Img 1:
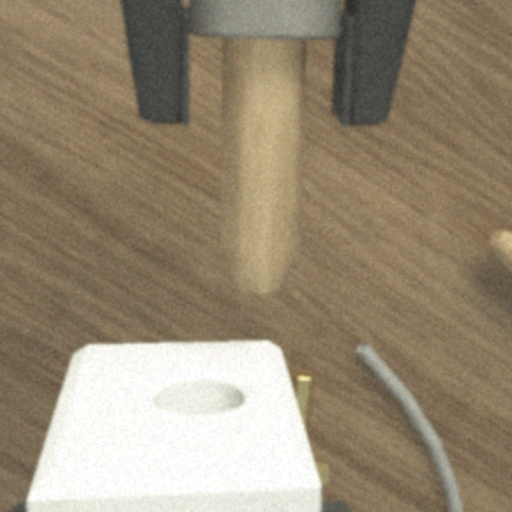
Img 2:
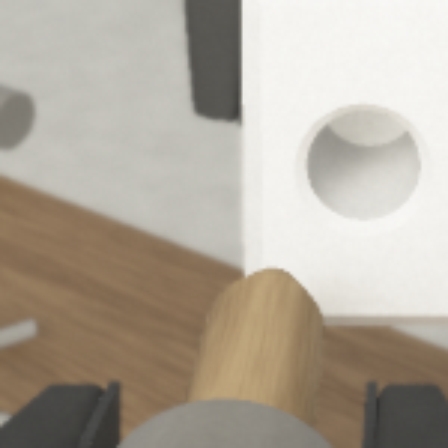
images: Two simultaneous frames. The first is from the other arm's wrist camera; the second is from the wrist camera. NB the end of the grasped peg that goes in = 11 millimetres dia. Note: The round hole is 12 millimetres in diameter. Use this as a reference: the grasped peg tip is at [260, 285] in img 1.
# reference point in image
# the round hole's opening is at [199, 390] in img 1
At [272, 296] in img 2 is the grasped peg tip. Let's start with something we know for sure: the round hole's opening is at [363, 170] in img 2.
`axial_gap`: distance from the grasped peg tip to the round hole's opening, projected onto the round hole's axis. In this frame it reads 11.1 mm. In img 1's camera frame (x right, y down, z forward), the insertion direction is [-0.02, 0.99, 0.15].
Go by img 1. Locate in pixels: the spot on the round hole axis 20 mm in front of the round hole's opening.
[200, 239]

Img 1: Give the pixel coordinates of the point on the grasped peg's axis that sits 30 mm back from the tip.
[264, 67]

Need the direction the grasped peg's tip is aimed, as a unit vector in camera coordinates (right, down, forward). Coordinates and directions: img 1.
[-0.02, 0.99, 0.15]

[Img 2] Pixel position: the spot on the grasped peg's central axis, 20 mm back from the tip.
[248, 414]

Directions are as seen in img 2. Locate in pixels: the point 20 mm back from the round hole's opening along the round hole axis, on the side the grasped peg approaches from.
[355, 258]

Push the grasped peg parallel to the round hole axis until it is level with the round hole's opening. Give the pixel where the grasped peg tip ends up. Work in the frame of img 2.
[282, 245]

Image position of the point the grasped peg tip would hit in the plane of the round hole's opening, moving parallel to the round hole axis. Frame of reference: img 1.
[258, 362]

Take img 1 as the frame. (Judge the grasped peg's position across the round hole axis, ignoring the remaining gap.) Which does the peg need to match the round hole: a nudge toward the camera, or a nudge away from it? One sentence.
It needs a nudge toward the camera.

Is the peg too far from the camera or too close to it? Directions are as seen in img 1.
Too far from the camera, by 8.6 mm.

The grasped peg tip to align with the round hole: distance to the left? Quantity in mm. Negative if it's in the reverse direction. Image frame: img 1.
7.9
